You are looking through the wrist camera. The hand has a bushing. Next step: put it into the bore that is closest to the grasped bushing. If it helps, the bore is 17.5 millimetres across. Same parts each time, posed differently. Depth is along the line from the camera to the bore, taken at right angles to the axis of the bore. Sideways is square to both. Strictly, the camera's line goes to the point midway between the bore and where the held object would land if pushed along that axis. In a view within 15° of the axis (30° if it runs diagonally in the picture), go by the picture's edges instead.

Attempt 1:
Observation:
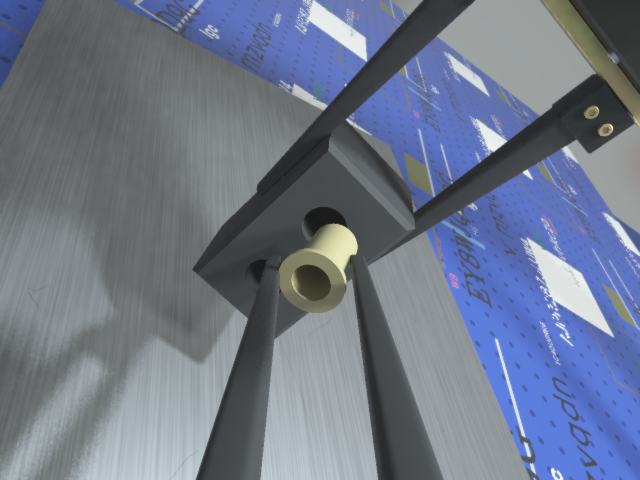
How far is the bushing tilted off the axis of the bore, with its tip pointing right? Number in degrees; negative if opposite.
10.2
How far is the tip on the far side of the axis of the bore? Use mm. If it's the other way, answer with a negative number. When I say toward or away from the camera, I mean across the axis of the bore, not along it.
2
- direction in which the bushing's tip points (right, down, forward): [0.29, -0.41, 0.87]

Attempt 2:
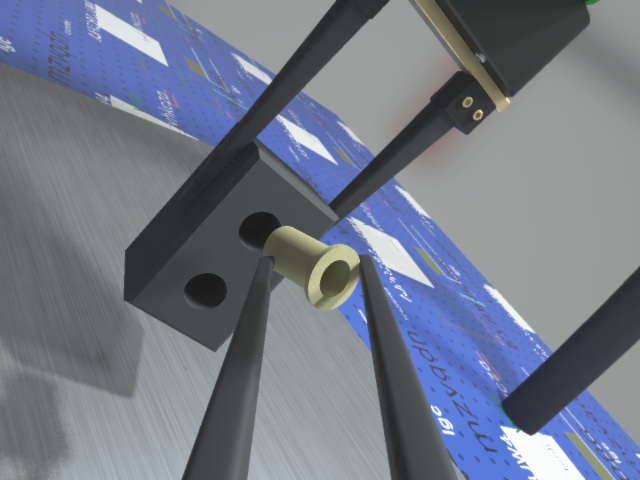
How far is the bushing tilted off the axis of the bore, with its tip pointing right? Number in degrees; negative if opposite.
-20.2
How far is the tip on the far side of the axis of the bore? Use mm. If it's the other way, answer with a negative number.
0
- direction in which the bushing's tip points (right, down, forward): [-0.64, -0.33, 0.70]

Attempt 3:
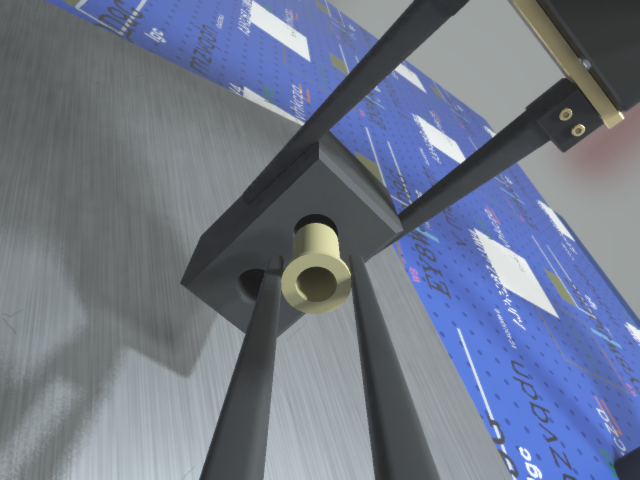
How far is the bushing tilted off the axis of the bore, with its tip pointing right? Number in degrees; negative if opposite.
0.0
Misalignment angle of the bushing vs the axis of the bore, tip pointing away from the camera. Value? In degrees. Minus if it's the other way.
0.0
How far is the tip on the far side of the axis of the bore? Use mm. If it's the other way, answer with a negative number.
0
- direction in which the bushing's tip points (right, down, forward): [-0.01, -0.44, 0.90]
